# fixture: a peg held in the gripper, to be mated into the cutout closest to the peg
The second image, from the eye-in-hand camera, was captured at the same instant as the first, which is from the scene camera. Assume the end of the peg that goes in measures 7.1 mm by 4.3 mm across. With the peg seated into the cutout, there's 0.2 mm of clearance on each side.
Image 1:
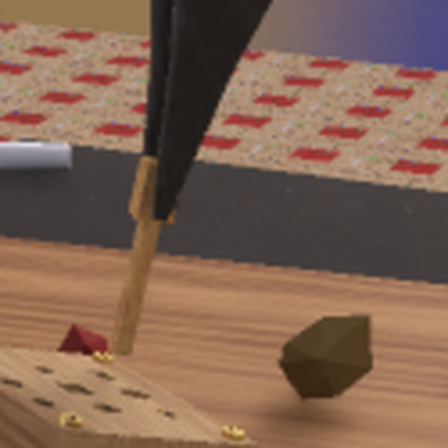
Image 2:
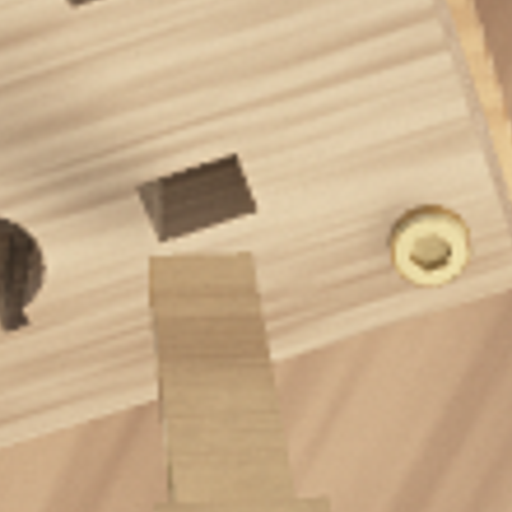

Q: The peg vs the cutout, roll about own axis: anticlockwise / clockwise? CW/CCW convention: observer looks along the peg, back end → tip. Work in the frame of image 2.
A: Clockwise

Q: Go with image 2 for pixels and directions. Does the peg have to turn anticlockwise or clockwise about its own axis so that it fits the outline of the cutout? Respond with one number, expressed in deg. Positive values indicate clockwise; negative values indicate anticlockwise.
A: -19.6

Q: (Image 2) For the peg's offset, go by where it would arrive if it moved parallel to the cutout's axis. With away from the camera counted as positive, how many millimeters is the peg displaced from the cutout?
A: 3.0 mm

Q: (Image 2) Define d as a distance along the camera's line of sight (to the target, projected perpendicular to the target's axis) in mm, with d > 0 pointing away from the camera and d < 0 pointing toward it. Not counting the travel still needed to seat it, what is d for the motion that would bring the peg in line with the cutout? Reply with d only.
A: -3.0

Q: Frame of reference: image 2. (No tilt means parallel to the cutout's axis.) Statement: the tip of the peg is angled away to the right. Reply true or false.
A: false
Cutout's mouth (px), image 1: [102, 375]
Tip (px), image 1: [119, 352]
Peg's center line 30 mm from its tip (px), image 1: [145, 241]
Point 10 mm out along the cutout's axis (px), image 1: [111, 338]
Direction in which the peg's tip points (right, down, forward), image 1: [-0.22, 0.97, 0.01]
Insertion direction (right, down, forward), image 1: [-0.24, 0.97, 0.09]
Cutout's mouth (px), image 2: [197, 198]
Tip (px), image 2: [200, 280]
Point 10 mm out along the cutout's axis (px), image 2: [194, 263]
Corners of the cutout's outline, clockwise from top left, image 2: [135, 185], [236, 152], [259, 211], [159, 243]
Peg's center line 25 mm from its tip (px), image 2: [226, 468]
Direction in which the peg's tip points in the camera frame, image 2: [-0.08, -0.56, 0.82]
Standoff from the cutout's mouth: 6.7 mm
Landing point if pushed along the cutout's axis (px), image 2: [202, 237]
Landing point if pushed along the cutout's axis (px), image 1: [113, 377]
